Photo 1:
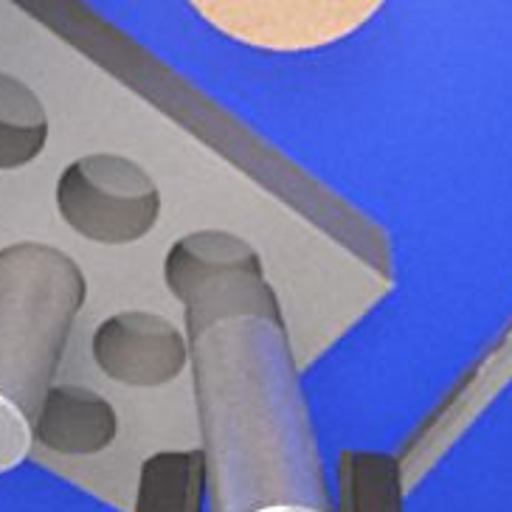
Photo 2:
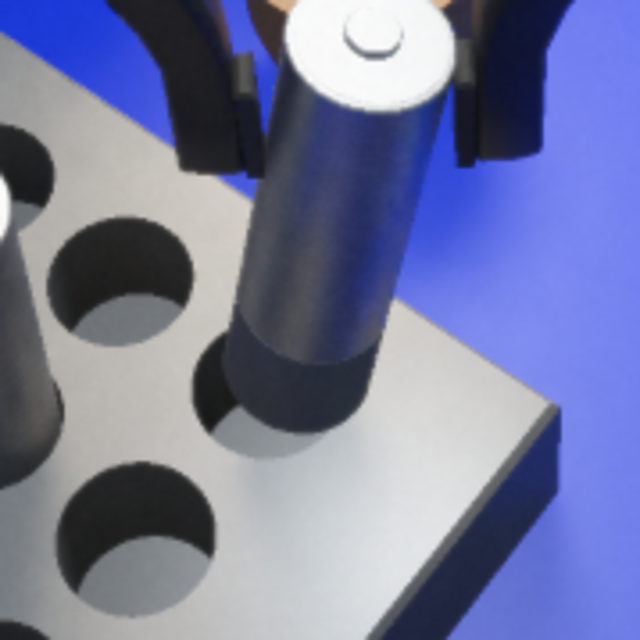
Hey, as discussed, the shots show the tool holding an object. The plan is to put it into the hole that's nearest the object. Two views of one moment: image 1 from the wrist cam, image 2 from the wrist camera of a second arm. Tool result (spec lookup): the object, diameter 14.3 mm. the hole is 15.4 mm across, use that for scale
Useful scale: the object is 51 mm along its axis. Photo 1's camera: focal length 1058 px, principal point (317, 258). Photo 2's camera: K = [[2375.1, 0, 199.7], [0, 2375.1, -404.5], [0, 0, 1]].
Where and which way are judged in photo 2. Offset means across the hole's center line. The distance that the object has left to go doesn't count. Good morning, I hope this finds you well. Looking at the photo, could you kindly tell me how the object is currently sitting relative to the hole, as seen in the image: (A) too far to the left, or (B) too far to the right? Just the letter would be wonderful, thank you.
B

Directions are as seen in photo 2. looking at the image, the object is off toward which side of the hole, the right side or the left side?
the right side

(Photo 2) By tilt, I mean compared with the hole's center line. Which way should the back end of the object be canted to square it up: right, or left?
It should be canted left.

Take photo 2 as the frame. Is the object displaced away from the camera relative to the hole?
No

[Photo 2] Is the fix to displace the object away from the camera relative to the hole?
Yes

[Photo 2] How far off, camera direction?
2 mm too close to the camera.
